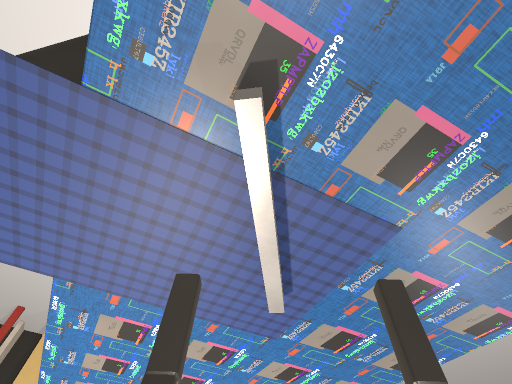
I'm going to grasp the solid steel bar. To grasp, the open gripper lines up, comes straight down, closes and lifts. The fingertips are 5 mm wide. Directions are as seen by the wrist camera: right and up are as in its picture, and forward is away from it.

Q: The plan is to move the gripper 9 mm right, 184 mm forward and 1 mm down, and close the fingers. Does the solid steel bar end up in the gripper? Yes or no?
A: Yes
